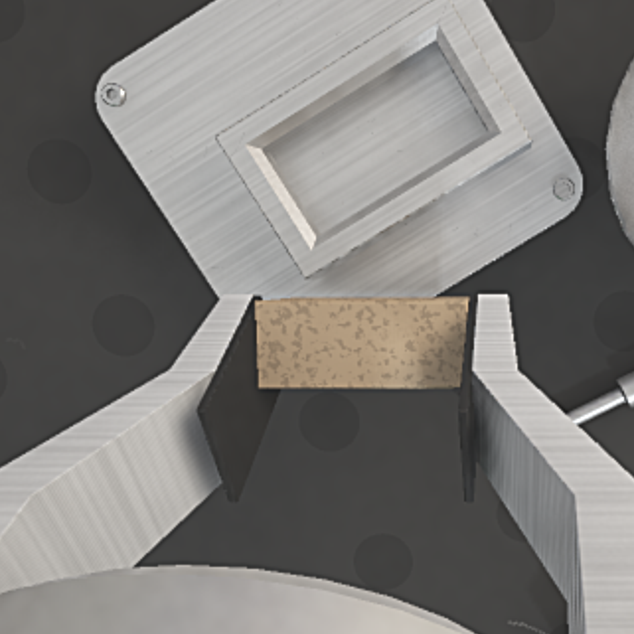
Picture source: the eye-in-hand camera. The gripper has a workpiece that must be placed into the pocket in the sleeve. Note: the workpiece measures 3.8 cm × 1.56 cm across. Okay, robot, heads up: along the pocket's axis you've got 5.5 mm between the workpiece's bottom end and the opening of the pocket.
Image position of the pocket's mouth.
(373, 138)
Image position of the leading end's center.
(385, 333)
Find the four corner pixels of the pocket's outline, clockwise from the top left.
(257, 147), (434, 36), (488, 129), (314, 237)
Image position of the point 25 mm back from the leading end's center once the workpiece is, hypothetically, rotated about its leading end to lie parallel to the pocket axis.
(363, 346)
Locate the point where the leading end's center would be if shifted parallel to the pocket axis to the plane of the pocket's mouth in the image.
(389, 331)
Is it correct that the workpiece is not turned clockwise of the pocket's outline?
No
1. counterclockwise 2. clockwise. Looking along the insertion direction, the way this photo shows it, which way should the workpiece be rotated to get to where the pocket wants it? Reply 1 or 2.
1
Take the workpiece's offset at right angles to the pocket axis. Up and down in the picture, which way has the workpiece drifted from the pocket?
Down
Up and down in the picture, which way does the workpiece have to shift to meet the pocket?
Up
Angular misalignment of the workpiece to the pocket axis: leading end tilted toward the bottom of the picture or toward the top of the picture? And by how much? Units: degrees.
down, 1°
